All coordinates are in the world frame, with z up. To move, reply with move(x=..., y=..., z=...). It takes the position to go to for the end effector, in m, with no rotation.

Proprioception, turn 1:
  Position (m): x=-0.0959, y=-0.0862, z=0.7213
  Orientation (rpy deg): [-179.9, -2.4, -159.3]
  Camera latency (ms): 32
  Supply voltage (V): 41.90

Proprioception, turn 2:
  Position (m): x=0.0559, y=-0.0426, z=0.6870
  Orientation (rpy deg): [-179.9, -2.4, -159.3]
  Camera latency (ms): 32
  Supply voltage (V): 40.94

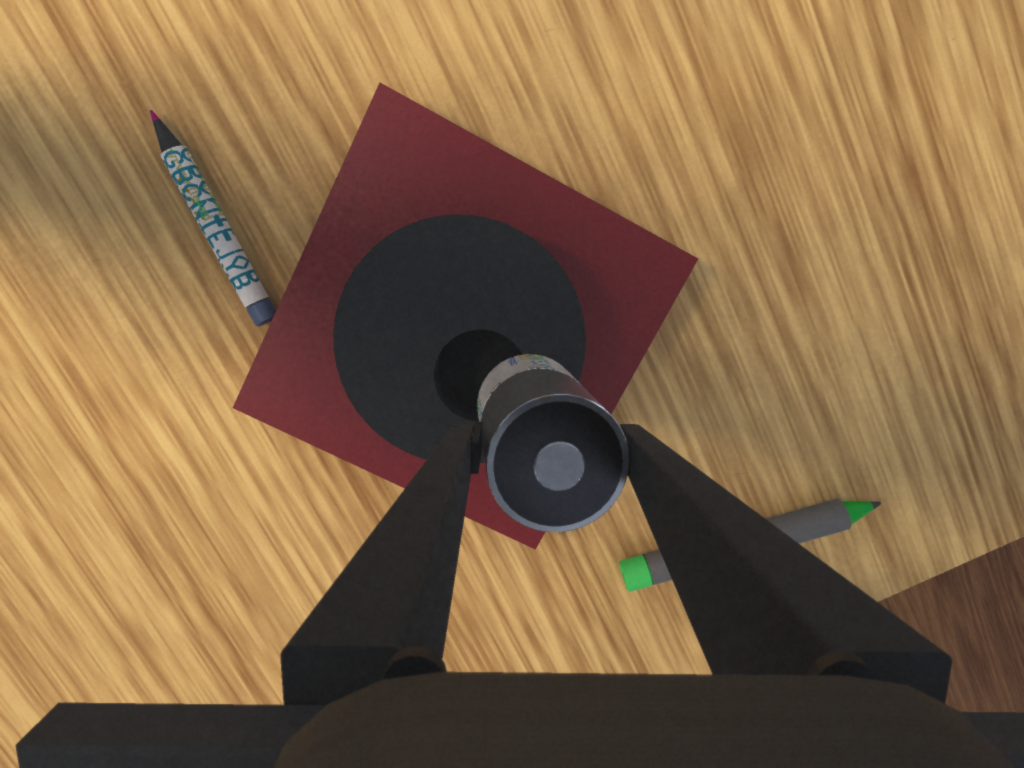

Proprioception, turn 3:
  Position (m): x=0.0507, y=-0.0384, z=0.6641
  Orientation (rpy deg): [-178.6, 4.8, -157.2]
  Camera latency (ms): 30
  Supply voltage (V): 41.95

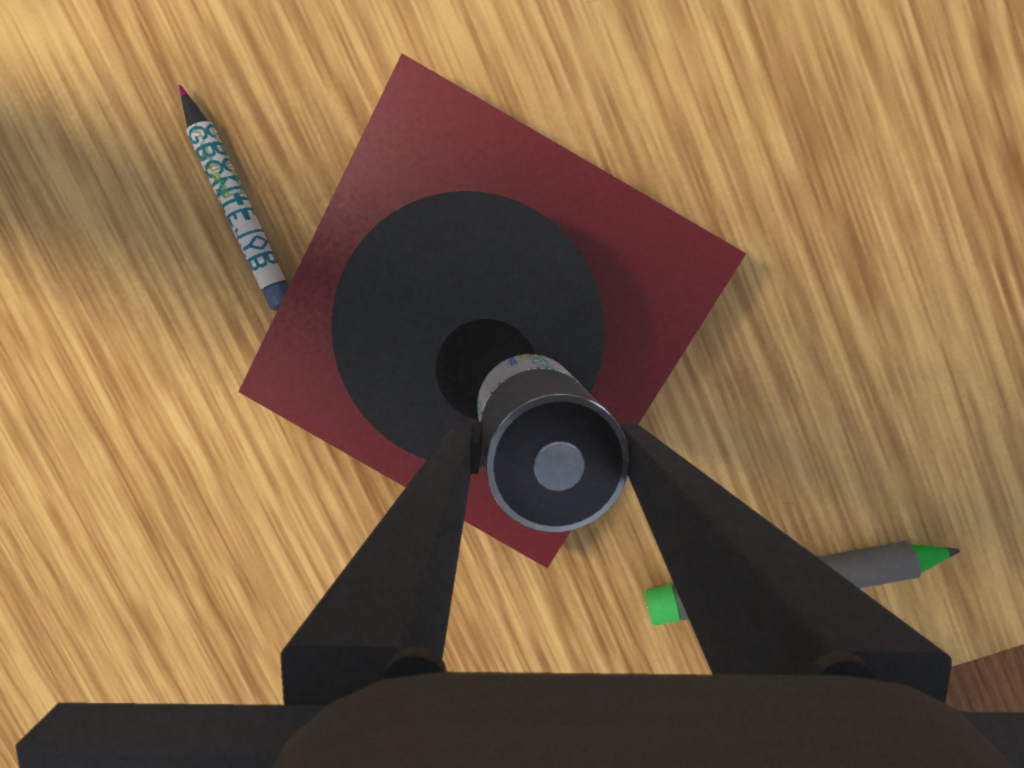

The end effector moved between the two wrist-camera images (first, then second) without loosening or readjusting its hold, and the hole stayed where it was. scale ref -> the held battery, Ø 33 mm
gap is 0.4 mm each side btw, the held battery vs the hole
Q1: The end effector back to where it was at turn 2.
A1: move(x=0.0559, y=-0.0426, z=0.6870)
